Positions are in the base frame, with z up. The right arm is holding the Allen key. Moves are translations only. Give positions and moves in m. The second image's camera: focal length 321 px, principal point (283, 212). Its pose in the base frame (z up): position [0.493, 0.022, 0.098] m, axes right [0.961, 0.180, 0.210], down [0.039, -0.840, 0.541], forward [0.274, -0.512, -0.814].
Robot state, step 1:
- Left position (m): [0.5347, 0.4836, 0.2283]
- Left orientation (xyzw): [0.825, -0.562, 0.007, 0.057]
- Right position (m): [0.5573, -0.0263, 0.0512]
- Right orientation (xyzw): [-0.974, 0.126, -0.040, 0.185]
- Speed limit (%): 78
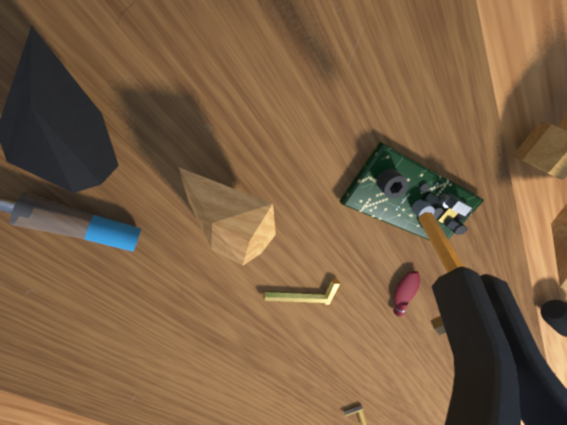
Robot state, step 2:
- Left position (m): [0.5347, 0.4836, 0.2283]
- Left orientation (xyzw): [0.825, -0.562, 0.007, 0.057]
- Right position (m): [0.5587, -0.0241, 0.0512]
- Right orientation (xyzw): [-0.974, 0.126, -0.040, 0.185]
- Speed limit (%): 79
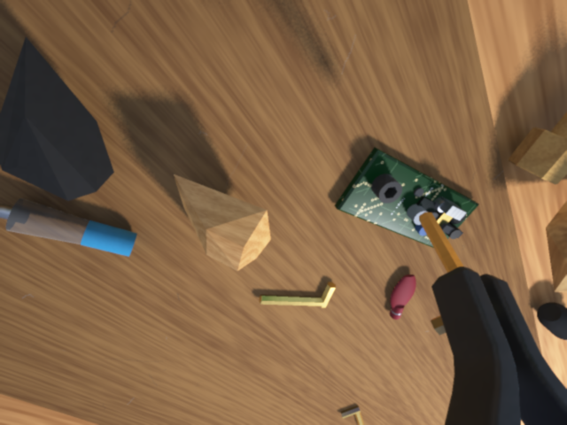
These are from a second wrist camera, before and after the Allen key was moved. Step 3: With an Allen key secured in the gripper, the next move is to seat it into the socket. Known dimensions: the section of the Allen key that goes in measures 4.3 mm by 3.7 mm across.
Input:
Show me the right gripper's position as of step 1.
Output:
[0.5573, -0.0263, 0.0512]
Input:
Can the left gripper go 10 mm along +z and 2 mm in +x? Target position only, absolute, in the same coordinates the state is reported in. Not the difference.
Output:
[0.5367, 0.4836, 0.2383]
